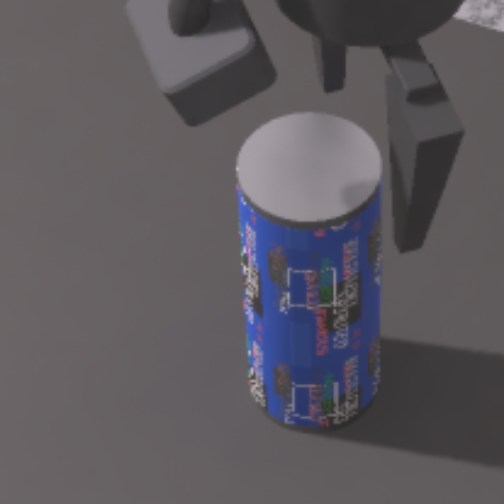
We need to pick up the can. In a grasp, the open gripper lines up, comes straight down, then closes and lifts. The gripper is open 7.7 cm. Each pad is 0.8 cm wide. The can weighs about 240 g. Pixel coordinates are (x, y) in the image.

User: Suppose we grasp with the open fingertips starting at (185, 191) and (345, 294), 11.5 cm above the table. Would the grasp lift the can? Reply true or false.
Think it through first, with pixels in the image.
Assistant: Way in: clear.
The fingers overlap it by 1.9 cm from their tips.
They only catch its edge, so the first finger pushes it aside.
Answer: false
